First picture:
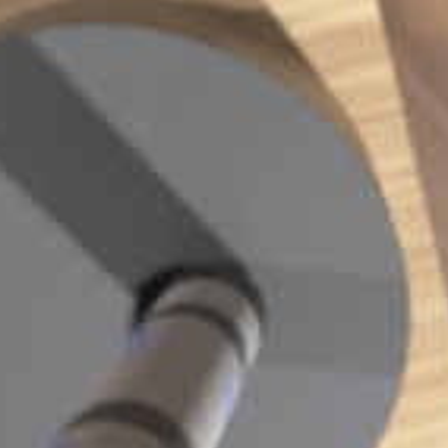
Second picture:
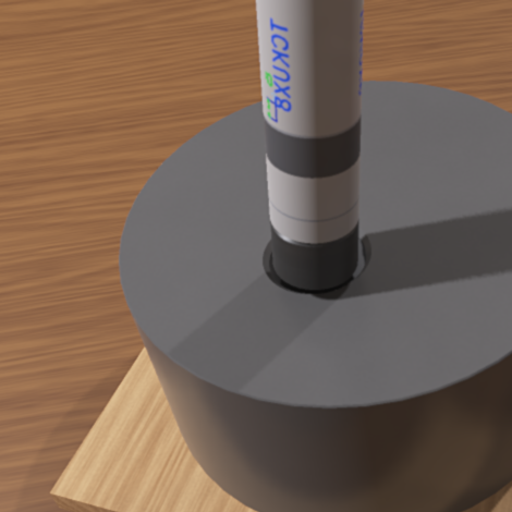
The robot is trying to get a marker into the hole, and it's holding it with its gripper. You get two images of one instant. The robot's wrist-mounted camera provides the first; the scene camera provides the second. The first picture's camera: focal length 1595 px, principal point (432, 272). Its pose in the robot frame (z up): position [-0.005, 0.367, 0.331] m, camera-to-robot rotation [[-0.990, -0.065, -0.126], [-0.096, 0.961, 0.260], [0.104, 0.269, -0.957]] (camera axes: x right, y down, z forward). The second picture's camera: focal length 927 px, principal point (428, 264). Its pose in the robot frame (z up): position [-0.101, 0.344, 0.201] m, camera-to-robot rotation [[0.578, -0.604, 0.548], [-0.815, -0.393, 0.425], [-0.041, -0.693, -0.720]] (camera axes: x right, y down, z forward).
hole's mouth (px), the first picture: (191, 326)
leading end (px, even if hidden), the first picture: (215, 313)
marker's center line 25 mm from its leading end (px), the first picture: (194, 348)
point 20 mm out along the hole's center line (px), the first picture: (186, 361)
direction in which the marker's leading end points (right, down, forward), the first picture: [0.00, -0.21, 0.98]
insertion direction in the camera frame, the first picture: [-0.10, -0.27, 0.96]
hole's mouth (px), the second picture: (317, 254)
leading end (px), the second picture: (315, 263)
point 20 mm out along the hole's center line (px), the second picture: (305, 188)
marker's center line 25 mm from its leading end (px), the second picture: (313, 173)
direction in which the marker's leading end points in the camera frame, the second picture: [-0.07, 0.73, 0.68]
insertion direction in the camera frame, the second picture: [0.04, 0.69, 0.72]
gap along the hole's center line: 2.7 mm
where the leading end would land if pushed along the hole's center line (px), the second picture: (317, 271)
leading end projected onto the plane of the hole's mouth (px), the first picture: (215, 309)
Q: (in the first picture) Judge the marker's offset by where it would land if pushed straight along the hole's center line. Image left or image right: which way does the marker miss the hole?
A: Image right
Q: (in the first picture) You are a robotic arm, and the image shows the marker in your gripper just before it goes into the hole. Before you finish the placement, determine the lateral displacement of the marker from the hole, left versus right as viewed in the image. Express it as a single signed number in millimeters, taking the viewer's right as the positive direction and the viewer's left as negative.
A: +4.0 mm
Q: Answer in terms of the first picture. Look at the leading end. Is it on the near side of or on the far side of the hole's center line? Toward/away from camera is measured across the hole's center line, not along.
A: near side
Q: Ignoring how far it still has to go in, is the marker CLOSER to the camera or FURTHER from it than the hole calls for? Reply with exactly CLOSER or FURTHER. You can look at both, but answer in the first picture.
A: CLOSER
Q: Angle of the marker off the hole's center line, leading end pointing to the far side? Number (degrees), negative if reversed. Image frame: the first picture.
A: 3
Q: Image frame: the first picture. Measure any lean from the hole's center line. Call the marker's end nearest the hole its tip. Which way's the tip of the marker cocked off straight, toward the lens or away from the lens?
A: Away
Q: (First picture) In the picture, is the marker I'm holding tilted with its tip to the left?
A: No
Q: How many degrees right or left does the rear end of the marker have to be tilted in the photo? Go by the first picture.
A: 6° right.
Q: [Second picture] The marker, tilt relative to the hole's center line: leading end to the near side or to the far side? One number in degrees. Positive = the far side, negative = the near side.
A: -2
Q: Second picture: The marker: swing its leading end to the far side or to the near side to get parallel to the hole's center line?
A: far side
